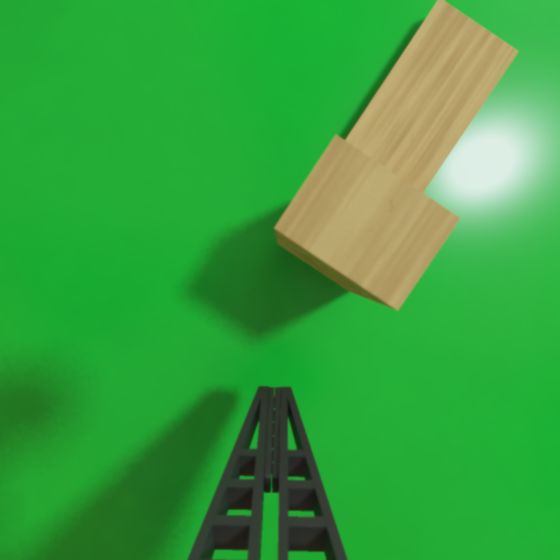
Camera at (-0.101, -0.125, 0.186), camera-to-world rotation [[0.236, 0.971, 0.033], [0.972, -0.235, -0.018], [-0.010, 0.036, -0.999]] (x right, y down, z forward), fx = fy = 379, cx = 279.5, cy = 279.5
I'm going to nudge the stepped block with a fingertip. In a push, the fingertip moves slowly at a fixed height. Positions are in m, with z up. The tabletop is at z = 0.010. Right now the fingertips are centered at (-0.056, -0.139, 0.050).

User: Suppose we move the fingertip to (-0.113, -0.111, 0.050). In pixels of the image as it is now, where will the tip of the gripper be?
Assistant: (311, 224)

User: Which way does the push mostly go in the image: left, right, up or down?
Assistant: up

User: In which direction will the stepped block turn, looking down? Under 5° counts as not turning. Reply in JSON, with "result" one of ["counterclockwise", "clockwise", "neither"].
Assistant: {"result": "clockwise"}

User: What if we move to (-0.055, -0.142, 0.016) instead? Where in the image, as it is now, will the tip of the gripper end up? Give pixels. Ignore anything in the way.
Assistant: (270, 374)

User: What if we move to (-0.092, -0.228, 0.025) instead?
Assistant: (54, 342)

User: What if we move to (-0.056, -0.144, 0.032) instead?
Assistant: (262, 382)

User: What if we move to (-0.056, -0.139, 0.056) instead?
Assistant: (274, 402)

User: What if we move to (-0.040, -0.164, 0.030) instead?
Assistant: (225, 428)

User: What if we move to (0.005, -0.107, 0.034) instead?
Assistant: (386, 506)

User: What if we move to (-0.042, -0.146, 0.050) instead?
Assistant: (263, 436)
